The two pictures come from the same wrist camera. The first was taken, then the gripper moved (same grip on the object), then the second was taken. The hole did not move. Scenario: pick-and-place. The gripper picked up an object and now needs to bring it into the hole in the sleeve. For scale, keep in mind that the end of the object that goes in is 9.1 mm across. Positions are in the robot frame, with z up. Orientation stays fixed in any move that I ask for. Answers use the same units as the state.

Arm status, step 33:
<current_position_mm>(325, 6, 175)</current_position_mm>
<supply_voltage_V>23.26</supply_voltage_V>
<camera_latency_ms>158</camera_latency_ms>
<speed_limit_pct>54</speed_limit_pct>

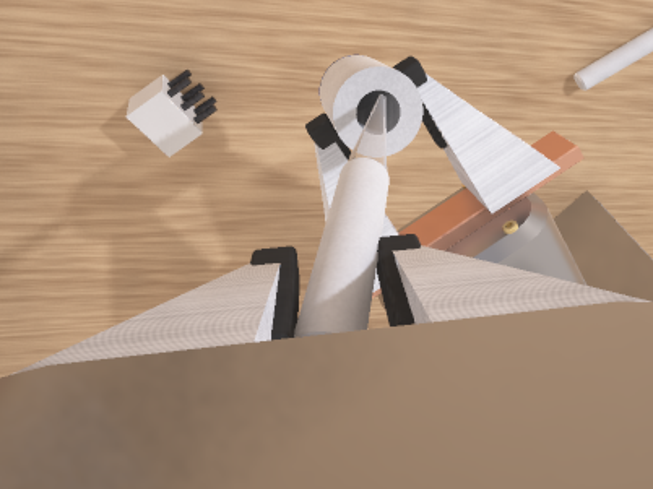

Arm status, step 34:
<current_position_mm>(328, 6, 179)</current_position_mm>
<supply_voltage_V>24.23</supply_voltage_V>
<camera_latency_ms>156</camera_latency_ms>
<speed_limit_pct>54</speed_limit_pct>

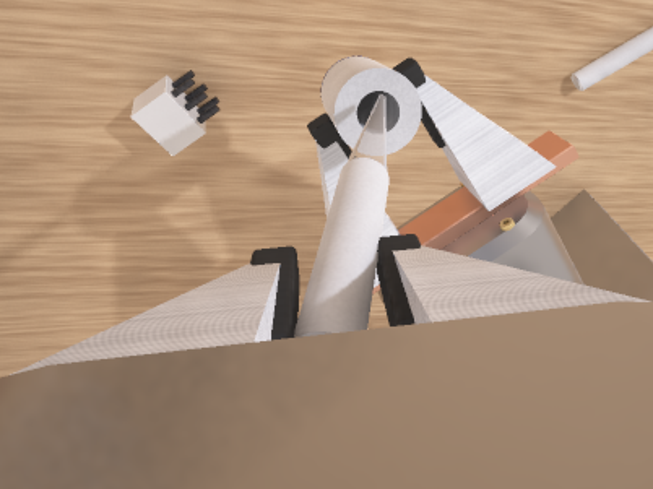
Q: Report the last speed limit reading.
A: 54%
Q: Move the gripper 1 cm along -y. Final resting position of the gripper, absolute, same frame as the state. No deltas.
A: (328, -4, 179)
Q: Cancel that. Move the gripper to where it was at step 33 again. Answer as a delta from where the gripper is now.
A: (-3, 0, -4)
